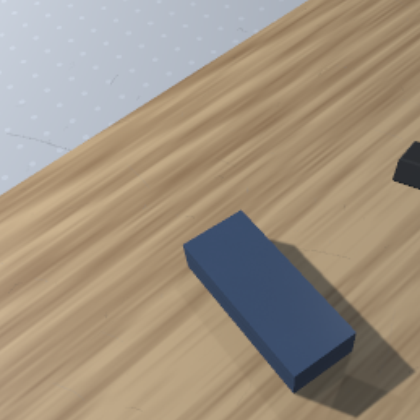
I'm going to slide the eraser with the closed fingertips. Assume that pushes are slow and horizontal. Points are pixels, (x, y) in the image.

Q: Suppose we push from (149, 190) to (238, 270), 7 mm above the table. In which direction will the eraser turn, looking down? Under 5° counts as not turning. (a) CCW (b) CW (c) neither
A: c
